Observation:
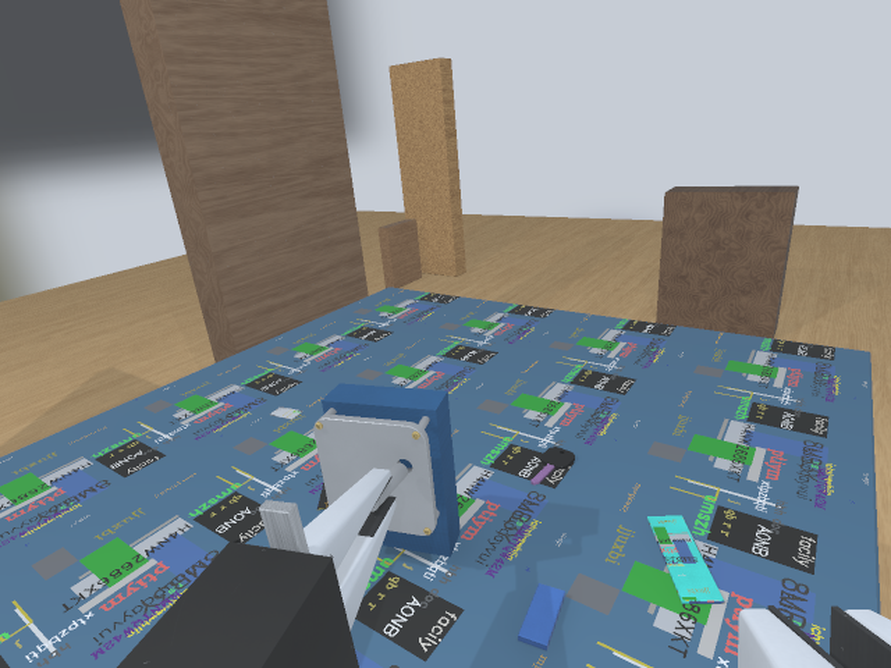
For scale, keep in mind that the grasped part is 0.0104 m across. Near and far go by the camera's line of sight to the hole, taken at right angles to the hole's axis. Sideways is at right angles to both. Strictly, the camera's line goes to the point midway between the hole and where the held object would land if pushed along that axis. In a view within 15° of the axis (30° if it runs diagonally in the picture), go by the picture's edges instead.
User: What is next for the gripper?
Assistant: Swing the grasped part's rear end 7° right and 11° away from the camera, pivoting on its tip. Shift the grasped part 0.9 mm right. Then slide it straight in.
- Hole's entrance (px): [404, 466]
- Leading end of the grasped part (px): [399, 470]
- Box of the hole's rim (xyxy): [396, 459, 412, 473]
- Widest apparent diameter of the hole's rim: 17 px
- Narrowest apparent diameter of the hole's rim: 13 px
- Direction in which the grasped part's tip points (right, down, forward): [0.30, -0.16, 0.94]
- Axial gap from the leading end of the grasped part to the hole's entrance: 5.7 mm
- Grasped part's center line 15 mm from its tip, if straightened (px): [390, 486]
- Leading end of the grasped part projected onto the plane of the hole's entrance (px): [403, 465]
